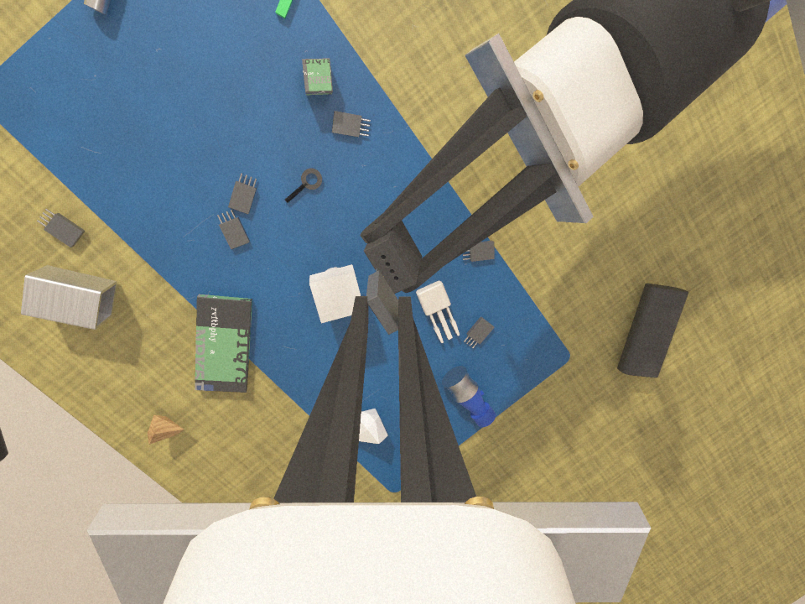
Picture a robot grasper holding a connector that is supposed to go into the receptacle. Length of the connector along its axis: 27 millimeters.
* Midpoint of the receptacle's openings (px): (389, 268)
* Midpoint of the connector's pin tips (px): (384, 280)
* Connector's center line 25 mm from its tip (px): (383, 312)
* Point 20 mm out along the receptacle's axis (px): (381, 290)
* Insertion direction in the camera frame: [0.12, -0.47, 0.87]
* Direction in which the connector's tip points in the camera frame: [-0.01, -0.47, 0.88]
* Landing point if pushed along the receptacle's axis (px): (389, 267)
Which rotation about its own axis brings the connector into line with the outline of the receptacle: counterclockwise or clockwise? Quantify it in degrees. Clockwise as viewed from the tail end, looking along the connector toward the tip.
0°
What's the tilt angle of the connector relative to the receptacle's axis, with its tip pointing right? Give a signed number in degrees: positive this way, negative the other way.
-8
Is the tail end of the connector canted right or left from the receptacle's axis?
Right
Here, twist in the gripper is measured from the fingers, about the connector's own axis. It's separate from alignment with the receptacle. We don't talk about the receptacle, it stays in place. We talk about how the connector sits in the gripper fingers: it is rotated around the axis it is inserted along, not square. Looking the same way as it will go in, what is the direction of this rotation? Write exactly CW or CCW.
CCW
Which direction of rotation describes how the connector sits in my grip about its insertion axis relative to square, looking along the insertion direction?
Counterclockwise
